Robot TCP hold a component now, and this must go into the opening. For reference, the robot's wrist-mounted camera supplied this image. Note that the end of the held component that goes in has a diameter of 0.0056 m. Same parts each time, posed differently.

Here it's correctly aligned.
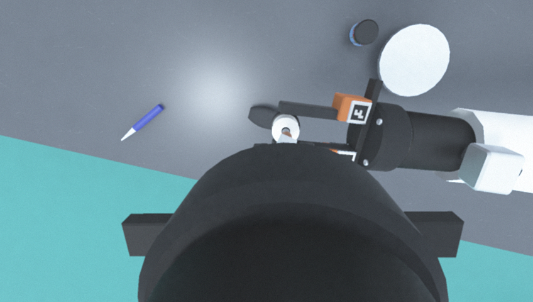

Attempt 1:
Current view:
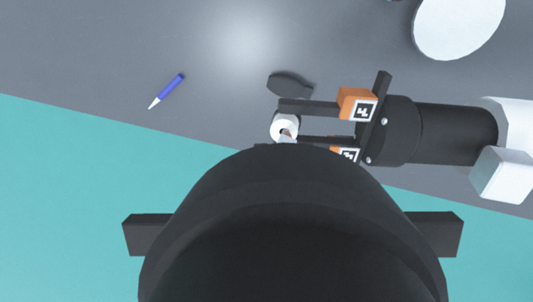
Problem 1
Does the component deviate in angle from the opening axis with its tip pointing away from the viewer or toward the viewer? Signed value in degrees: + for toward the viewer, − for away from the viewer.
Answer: -13
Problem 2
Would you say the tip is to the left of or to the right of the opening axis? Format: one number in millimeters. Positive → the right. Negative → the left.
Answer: +2
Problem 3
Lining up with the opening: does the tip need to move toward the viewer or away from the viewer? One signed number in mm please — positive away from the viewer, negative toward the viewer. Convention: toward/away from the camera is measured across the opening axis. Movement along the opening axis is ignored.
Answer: +1
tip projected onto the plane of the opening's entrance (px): [285, 131]
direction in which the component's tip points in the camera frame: [0.06, -0.32, 0.95]

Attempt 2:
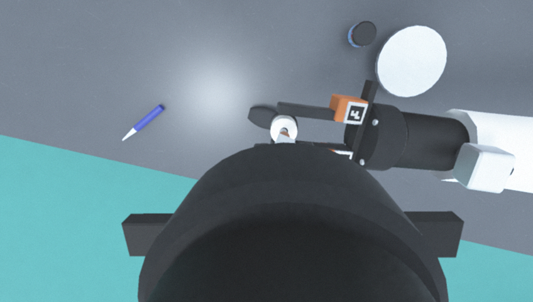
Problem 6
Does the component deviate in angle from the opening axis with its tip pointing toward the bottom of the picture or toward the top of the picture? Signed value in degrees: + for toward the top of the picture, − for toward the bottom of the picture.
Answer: 0
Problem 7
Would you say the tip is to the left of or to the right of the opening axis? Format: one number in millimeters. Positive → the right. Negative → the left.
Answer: -1
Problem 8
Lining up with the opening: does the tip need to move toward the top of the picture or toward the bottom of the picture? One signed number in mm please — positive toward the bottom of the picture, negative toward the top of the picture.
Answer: +2
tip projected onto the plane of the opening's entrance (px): [282, 129]
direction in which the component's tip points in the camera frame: [0.02, -0.32, 0.95]

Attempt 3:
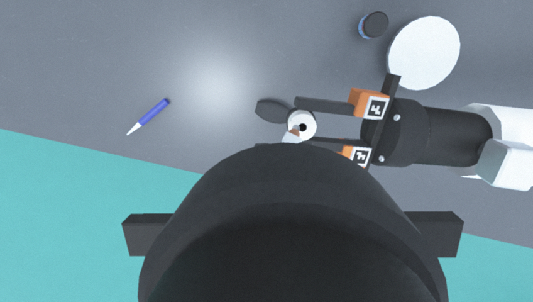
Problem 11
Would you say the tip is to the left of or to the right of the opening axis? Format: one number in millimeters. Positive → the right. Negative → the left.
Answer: -5
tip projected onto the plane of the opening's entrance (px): [295, 127]
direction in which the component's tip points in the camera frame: [0.20, -0.37, 0.91]

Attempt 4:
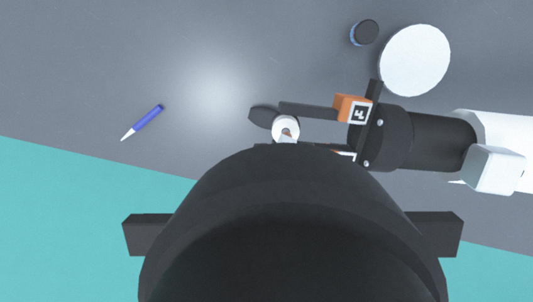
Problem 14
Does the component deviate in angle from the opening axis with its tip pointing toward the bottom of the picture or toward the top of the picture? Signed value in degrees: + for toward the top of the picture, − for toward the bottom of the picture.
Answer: 0
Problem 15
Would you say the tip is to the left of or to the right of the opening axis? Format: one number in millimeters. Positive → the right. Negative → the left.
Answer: 0
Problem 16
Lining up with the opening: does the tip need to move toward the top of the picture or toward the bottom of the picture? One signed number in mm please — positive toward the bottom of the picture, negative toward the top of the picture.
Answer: 0
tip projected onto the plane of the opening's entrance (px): [285, 131]
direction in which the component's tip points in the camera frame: [0.06, -0.32, 0.95]

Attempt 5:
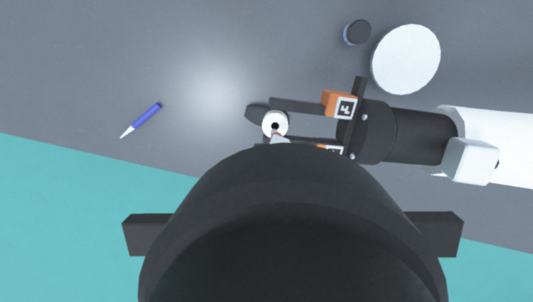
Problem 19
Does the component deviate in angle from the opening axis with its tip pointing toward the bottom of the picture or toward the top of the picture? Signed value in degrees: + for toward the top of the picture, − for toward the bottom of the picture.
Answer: 0
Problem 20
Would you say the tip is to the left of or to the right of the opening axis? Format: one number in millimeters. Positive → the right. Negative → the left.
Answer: -1
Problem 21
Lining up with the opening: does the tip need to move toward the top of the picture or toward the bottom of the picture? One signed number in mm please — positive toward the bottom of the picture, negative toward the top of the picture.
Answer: -2
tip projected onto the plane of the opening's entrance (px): [274, 128]
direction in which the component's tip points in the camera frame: [-0.10, -0.31, 0.94]

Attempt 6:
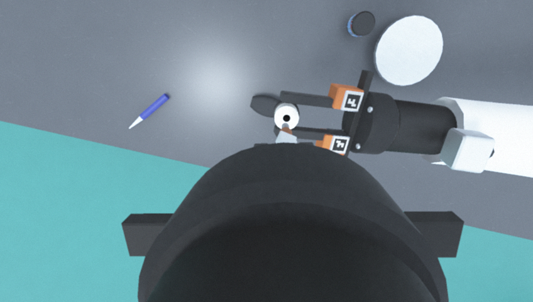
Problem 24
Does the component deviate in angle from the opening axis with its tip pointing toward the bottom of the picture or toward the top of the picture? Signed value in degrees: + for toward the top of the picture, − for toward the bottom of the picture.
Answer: +3
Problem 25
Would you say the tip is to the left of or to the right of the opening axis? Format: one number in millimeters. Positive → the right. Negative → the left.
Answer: -1
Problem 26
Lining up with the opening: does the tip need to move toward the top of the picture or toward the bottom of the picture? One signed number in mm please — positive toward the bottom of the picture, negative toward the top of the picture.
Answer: +1
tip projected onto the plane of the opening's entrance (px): [284, 116]
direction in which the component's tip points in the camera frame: [0.05, -0.40, 0.91]

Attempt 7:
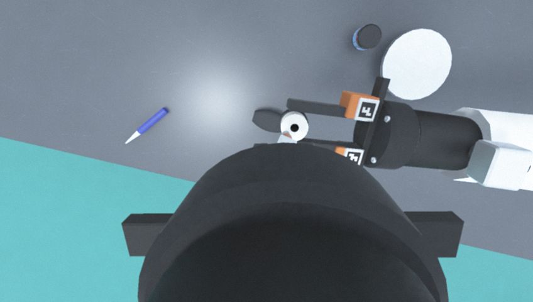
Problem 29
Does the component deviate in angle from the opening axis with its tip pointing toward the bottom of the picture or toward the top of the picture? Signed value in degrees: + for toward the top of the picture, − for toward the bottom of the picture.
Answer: 0
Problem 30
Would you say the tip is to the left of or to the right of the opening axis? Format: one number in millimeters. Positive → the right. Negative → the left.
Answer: -7
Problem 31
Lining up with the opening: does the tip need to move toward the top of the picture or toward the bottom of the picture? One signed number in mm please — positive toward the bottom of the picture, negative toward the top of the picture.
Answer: -4
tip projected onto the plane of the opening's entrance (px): [285, 132]
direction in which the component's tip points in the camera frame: [0.06, -0.29, 0.96]
